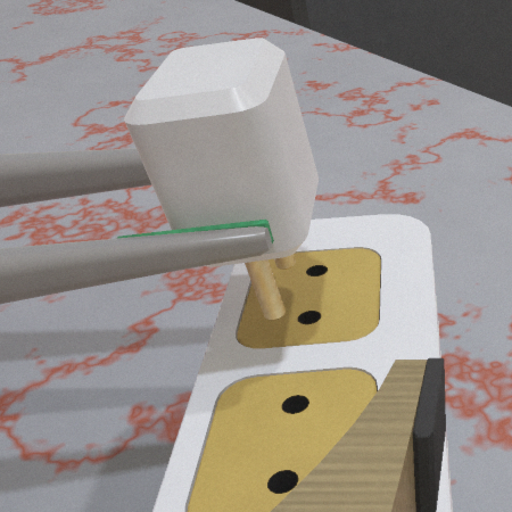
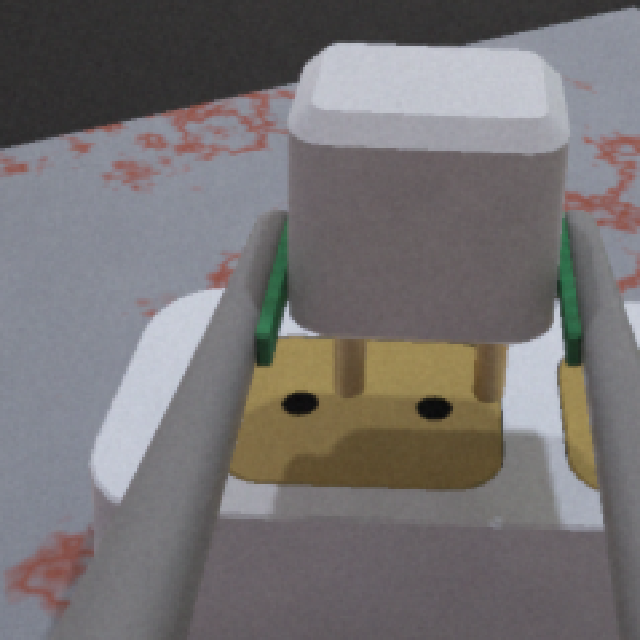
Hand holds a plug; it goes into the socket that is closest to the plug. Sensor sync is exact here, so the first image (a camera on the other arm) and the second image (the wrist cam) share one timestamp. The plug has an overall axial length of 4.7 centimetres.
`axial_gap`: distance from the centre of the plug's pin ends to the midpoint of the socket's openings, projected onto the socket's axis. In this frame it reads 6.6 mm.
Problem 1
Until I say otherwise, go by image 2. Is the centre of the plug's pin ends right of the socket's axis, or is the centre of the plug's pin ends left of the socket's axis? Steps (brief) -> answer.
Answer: Tip at (419, 391), socket at (367, 405)
Gap along the axis ≈ 6.6 mm
Pushed straight in, it lands at (417, 432)
Its miss has a component of 51.2 px right
Scale that way ≈ 7.16 px/mm
Offset = 51.2 / 7.16 = 7.2 mm
Answer: Right

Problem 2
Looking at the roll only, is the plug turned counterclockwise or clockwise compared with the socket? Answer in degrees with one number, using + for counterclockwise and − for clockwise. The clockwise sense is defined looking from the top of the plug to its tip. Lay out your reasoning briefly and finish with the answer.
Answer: Across its tip, its midline runs from (334, 388) to (504, 395)
Matched to the socket, that would run from (334, 388) to (504, 395)
So it's rolled about 0°
Answer: 0

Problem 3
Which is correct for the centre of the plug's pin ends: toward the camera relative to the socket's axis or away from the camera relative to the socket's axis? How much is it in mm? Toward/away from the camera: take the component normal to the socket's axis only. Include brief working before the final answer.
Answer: Image 2: tip at (419, 391), socket at (367, 405)
Image 1: tip at (281, 289), socket at (313, 293)
Let g be the gap along the axis, d the offset away from image 2's camera, and s the offset to the right in image 2
s ≈ 7.1 mm
In image 2 it looks 1.7 mm out along the axis: 0.78 g + 0.62 d - 0.02 s = 1.7
In image 1 it looks -6.4 mm across the axis (right is positive): 0.99 d - 0.16 s = -6.4
Solving: g = 6.6 mm, d = -5.3 mm
Answer: 5.3 mm toward

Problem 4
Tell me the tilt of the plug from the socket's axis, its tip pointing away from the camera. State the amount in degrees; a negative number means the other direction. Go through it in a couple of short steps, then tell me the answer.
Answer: If it were straight, the plug would be seen about 52° from end-on
It's seen about 48° from end-on
Its top leans 52 - 48 = 4° toward the camera, so its tip points away from the camera
Answer: 4
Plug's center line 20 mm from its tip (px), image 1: (253, 206)
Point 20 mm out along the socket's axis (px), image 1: (296, 215)
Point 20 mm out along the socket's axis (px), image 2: (370, 281)
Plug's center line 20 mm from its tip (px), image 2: (424, 267)
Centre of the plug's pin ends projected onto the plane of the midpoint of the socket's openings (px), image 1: (287, 313)
